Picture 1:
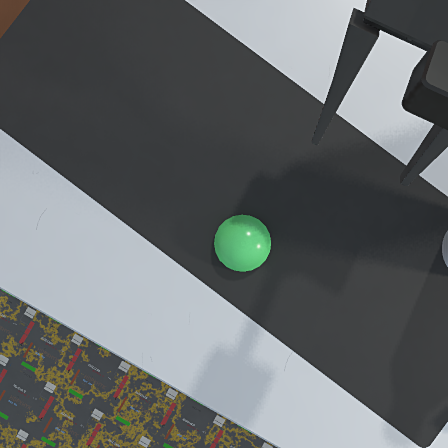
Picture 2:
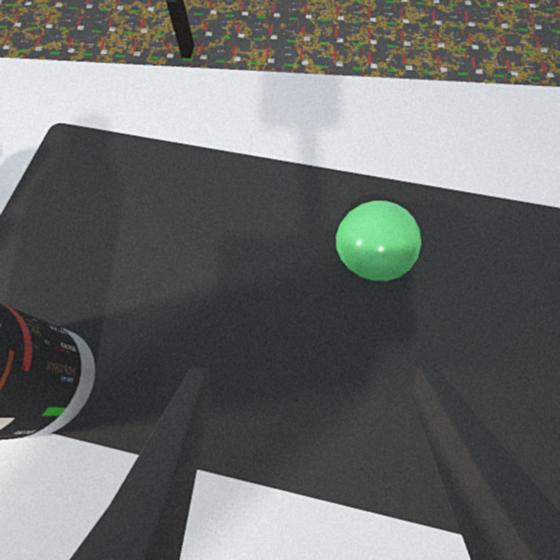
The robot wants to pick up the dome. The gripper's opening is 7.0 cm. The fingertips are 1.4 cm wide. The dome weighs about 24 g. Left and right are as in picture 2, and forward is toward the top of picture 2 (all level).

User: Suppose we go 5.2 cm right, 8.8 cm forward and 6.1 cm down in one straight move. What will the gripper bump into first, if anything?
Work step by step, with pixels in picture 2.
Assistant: Path of the gripper's tip: [311, 380] to [388, 235]
Height above the table: 8.6 cm to 2.5 cm
Nothing is in the way.
Answer: Nothing
